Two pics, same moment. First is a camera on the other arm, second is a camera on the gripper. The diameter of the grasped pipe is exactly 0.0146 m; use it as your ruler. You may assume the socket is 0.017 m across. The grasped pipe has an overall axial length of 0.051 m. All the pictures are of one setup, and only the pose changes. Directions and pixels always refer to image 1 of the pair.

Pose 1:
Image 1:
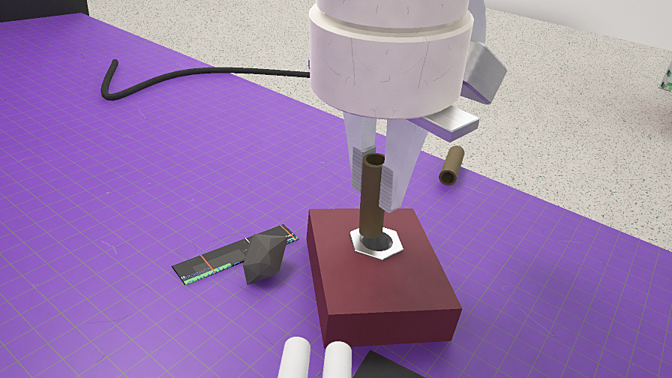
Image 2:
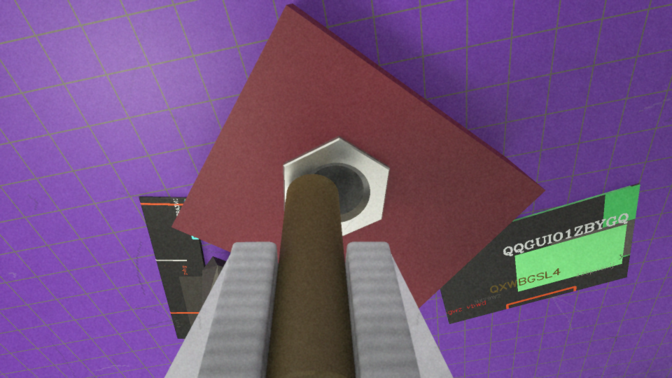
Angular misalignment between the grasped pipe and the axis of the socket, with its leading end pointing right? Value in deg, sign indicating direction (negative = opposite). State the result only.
4.3
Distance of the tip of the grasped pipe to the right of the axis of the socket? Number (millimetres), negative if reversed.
-4
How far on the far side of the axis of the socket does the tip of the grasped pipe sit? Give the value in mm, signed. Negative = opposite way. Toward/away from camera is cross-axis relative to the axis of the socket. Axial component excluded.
5

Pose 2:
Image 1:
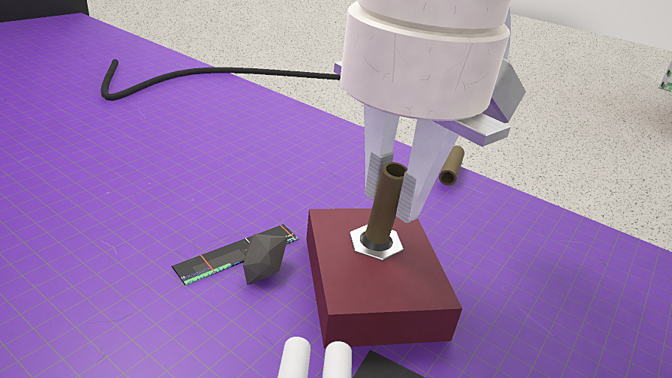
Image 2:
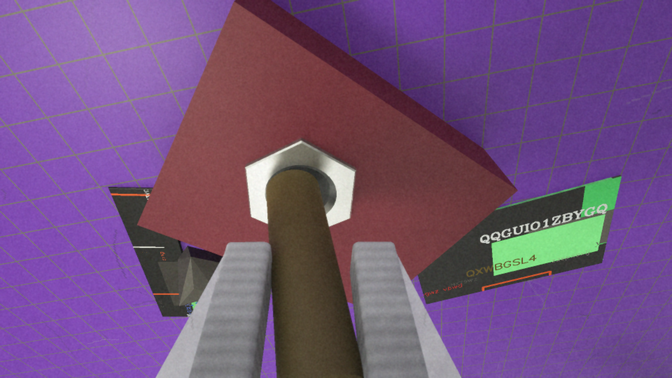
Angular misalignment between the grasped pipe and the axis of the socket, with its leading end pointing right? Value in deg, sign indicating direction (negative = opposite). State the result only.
-3.9
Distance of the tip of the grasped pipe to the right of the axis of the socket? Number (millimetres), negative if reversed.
0
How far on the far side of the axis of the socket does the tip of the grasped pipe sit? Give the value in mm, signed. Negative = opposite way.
3

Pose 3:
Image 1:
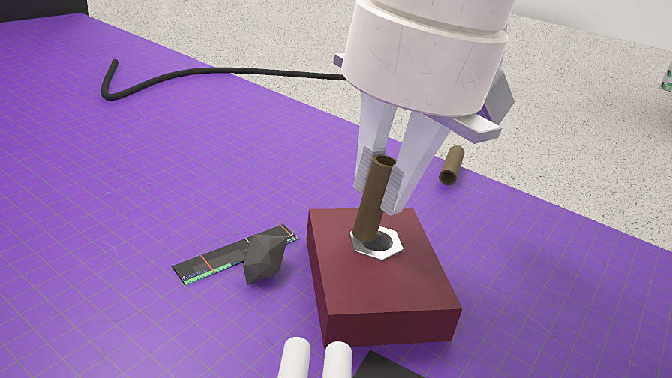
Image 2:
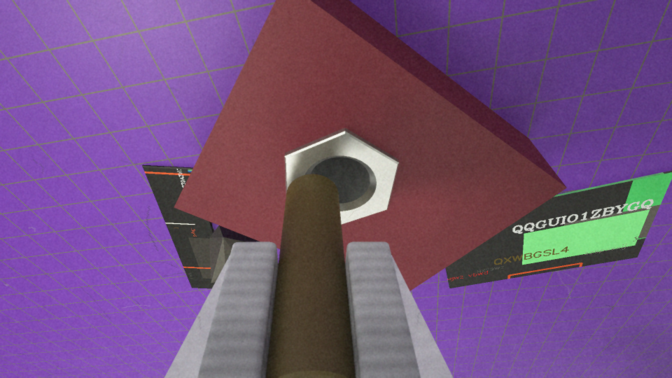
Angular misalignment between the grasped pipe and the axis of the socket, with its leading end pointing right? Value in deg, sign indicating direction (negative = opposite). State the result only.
-5.7
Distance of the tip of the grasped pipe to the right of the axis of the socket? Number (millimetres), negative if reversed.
-8
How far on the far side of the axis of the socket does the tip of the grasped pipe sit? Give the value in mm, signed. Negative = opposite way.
2

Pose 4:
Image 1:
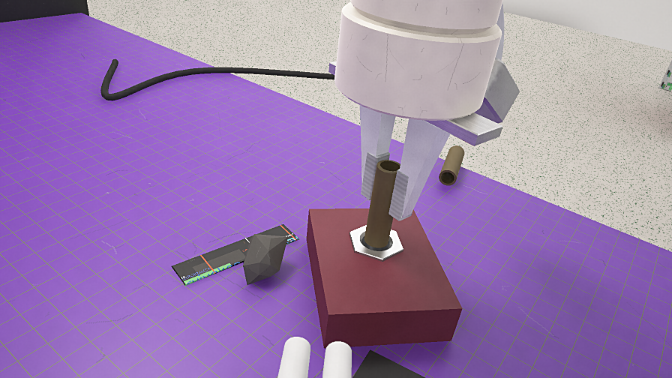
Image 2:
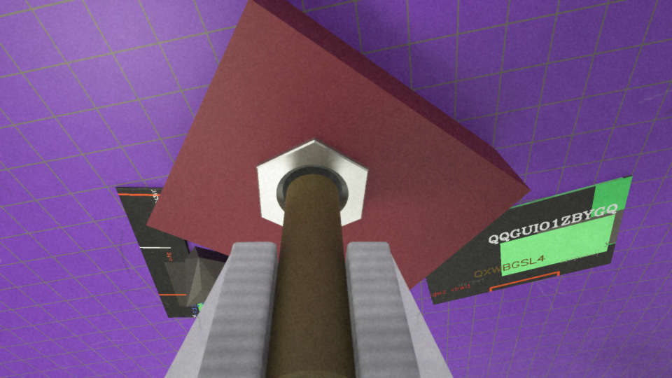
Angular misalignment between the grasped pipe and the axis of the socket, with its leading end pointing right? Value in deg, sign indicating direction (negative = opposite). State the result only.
0.0
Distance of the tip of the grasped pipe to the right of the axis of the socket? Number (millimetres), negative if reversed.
0
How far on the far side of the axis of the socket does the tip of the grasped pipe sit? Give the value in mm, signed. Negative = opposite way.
0

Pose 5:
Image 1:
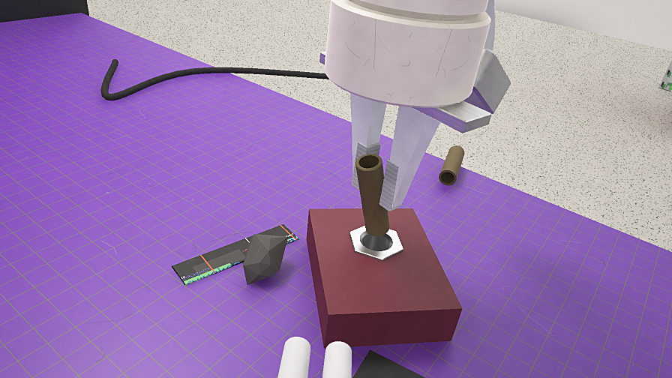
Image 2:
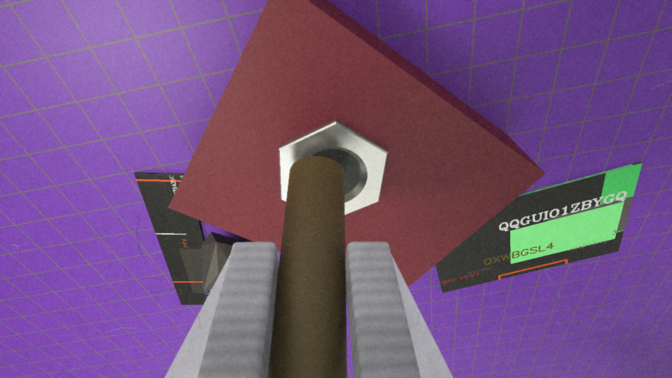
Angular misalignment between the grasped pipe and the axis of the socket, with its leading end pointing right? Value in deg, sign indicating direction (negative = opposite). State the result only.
12.4
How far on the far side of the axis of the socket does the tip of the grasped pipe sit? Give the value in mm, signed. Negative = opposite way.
6
